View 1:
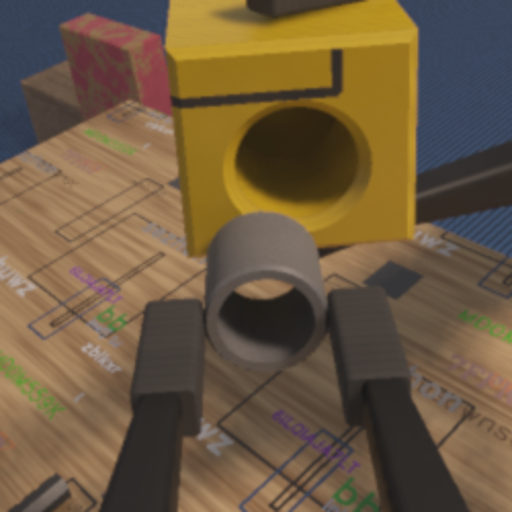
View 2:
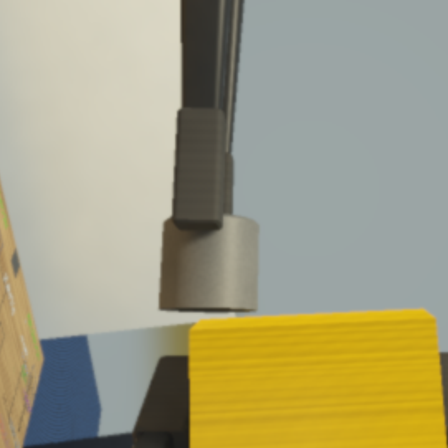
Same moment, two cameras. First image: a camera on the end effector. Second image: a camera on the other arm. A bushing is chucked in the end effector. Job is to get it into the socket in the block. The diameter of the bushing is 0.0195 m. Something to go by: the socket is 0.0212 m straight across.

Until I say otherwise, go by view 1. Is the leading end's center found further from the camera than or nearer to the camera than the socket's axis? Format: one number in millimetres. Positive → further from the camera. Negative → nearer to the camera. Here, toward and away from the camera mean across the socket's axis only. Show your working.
View 1: leading end at (262, 261), socket at (297, 168)
View 2: leading end at (208, 310), socket at (292, 316)
Let g be the gap along the axis, d the offset away from view 1's camera, and s the offset to the right in view 1
s ≈ -8.7 mm
In view 1 it looks 14.2 mm out along the axis: 0.47 g + 0.88 d + 0.06 s = 14.2
In view 2 it looks 2.0 mm out along the axis: 1.0 g + 0.01 s = 2.0
Solving: g = 2.1 mm, d = 15.6 mm
Final answer: 15.6
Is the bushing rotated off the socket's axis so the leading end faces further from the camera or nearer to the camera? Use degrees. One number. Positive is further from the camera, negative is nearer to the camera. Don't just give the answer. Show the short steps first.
If it were straight, the bushing would be seen about 34° from end-on
It's seen about 31° from end-on
Its back end leans 34 - 31 = 3° nearer to the camera, so its leading end points further from the camera
Final answer: 3
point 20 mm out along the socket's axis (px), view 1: (312, 231)
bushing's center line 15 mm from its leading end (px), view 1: (265, 311)
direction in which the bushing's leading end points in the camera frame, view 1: [-0.02, -0.34, 0.94]
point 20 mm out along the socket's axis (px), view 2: (288, 212)
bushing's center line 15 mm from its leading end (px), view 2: (211, 235)
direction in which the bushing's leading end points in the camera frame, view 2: [0.00, 0.97, -0.23]
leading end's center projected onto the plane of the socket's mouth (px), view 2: (208, 320)
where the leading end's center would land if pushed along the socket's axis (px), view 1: (261, 254)
